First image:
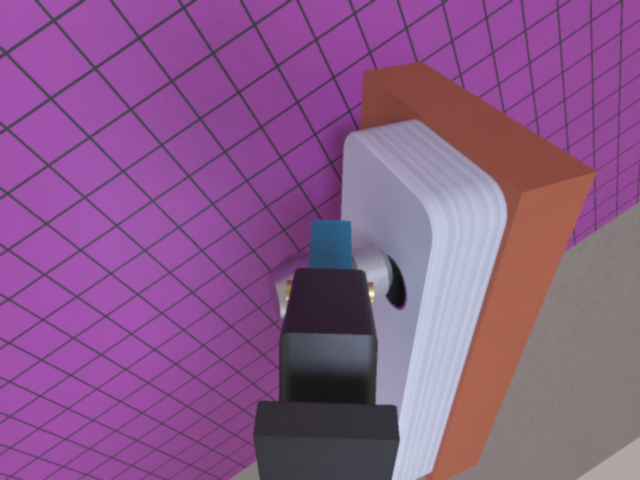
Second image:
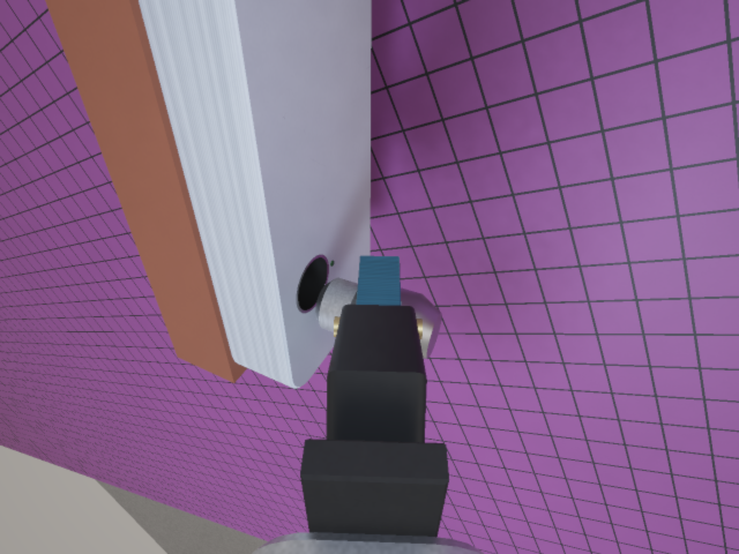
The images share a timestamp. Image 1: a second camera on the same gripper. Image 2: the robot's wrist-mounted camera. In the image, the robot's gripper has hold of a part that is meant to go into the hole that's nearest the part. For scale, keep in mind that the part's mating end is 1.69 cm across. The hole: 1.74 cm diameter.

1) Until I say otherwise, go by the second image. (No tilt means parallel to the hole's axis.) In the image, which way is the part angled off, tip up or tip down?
Tip down
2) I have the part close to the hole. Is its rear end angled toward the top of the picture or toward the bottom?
Top
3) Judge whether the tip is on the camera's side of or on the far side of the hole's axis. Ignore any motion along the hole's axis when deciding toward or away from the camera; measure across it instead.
far side
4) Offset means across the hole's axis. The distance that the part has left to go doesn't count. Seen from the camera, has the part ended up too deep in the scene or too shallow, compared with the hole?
Too deep
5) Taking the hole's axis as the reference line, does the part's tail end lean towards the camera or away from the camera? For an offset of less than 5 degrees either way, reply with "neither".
neither
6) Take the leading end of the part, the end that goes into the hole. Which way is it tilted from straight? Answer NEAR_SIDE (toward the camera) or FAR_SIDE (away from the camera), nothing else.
NEAR_SIDE
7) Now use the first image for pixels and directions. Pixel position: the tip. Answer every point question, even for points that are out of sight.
(384, 268)
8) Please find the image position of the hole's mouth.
(391, 282)
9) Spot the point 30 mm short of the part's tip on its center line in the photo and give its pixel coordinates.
(295, 290)
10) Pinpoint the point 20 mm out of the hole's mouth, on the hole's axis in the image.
(336, 299)
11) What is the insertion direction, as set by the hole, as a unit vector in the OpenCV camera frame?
[0.92, -0.25, 0.30]
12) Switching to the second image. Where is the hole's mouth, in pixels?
(313, 284)
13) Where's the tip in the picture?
(324, 301)
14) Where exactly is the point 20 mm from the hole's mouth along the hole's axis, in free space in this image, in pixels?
(370, 304)
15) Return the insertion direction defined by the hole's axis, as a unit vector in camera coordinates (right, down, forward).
[-0.89, -0.30, 0.35]
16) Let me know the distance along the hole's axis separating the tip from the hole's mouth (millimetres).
3 mm
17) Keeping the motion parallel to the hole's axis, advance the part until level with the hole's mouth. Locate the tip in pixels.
(316, 298)
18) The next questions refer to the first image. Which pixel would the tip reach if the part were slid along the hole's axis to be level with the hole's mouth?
(392, 265)
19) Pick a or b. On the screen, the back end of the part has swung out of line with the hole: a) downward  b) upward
b
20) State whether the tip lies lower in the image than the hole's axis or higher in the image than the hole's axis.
higher
